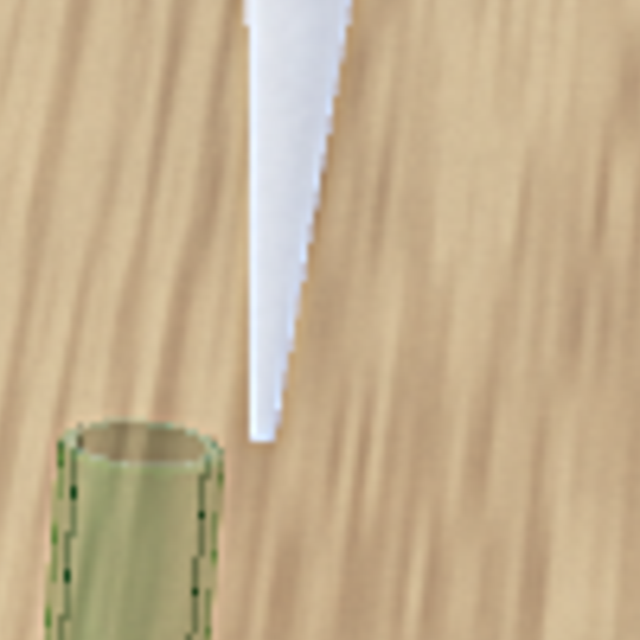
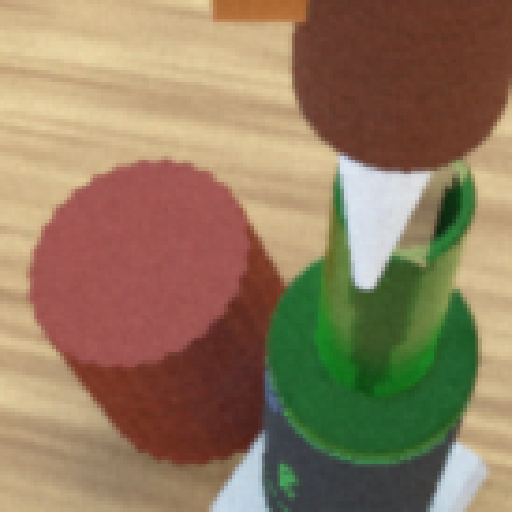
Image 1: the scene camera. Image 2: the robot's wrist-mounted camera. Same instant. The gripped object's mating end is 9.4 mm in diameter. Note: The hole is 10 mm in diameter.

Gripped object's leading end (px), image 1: (262, 436)
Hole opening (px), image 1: (142, 443)
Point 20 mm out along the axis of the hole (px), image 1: (162, 188)
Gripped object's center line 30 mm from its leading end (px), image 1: (294, 50)
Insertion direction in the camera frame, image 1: [-0.08, 0.96, 0.27]
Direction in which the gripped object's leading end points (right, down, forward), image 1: [-0.08, 0.96, 0.27]
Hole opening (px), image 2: (404, 192)
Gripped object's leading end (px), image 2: (365, 278)
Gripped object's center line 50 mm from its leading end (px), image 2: (405, 42)
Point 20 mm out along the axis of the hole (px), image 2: (421, 107)
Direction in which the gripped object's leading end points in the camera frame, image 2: [0.00, 0.50, 0.87]
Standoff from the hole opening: 1.8 mm
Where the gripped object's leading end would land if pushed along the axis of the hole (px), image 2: (364, 284)
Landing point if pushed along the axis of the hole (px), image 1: (260, 459)
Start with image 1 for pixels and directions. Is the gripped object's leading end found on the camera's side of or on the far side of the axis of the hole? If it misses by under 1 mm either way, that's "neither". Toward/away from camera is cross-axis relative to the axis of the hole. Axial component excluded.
Camera's side
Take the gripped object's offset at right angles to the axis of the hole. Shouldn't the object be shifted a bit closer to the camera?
No
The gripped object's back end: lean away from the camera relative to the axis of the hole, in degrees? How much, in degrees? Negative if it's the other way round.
0
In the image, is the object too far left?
No
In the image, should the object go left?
Yes
